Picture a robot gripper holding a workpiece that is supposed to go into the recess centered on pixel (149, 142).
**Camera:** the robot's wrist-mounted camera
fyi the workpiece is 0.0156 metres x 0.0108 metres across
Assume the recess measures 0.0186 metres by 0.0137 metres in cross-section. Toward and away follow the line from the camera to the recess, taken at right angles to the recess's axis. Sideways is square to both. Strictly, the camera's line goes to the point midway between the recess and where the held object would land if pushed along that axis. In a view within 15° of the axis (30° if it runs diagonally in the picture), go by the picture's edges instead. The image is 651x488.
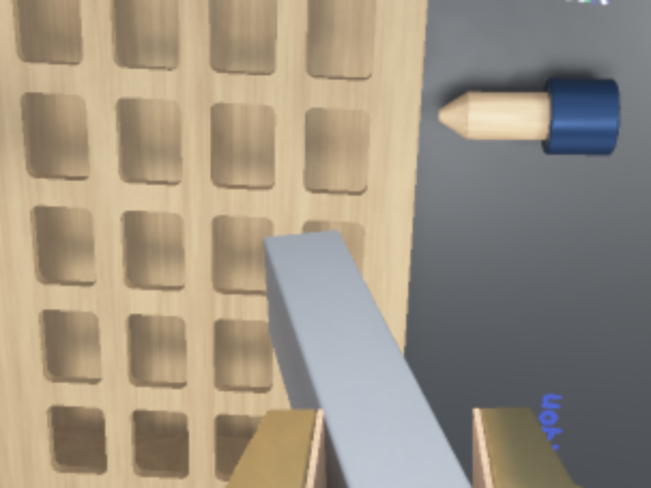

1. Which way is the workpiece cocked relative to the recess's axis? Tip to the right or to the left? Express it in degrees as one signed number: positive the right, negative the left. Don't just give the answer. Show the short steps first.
Tip at (303, 284)
30 mm back along its center line: (344, 388)
If it were straight, that would be at (283, 381)
The difference has a component of 57.6 px to the right
At about 8.45 px/mm, that's 57.6 / 8.45 = 6.8 mm
Its tail end leans asin(6.8 / 30) = 13° that way, so its tip points to the left
=> -13

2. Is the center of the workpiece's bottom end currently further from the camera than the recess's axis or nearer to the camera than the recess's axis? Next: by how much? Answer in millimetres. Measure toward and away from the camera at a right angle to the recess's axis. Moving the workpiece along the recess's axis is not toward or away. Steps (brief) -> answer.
Tip at (303, 284), recess at (149, 142)
Gap along the axis ≈ 80.3 mm
Pushed straight in, it lands at (334, 139)
Its miss has a component of 89.9 px nearer to the camera
Scale that way ≈ 4.56 px/mm
Offset = 89.9 / 4.56 = 19.7 mm
=> 19.7 mm nearer

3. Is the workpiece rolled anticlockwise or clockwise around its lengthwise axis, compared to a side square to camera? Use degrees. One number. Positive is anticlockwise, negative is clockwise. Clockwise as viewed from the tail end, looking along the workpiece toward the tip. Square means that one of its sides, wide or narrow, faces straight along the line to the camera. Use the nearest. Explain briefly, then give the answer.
Across its tip, its midline runs from (265, 287) to (341, 280)
Square to the camera, that would run from (268, 297) to (339, 270)
So it's rolled about 17° clockwise
=> -17
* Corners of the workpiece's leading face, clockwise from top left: (262, 236), (339, 229), (342, 328), (269, 337)
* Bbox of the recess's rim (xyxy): [114, 96, 182, 186]
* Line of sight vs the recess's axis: 19 deg
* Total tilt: 14 deg
